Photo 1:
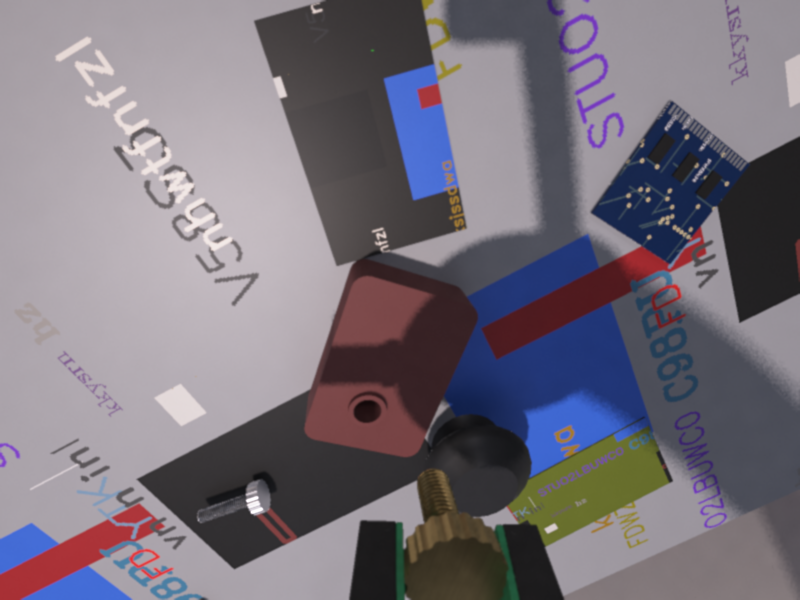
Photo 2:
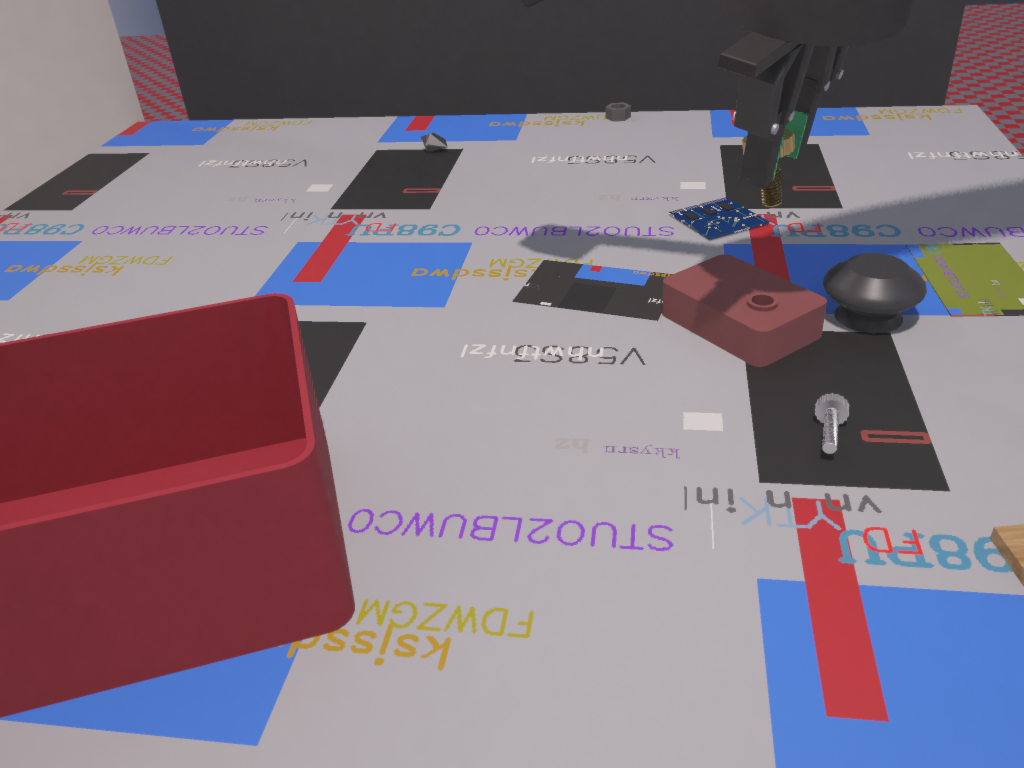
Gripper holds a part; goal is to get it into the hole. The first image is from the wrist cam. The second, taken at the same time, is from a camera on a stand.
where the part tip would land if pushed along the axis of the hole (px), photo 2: [763, 283]
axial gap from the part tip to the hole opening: 45 mm
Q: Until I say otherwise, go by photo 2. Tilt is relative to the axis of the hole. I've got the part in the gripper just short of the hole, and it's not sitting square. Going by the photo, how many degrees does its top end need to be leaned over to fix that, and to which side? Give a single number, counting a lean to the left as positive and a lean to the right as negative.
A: -9°
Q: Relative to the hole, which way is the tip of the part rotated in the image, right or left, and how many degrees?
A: Right, 9 degrees
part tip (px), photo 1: [432, 481]
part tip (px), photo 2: [772, 203]
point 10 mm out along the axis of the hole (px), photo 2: [764, 282]
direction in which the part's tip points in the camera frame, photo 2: [0.21, 0.84, 0.50]
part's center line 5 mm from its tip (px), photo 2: [771, 193]
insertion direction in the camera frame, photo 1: [-0.12, -0.37, 0.92]
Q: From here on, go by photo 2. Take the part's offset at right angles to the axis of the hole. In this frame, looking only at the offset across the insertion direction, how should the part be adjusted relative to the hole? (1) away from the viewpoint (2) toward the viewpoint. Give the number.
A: 2
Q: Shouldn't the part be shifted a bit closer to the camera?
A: Yes
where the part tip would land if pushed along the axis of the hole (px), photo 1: [410, 394]
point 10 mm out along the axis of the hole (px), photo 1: [368, 428]
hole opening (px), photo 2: [762, 300]
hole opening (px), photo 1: [367, 411]
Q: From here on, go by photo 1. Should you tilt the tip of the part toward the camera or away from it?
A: toward
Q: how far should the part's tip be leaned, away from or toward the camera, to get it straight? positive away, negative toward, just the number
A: -9°
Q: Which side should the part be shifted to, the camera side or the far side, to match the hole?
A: The far side, 4 mm.
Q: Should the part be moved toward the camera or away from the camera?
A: away from the camera
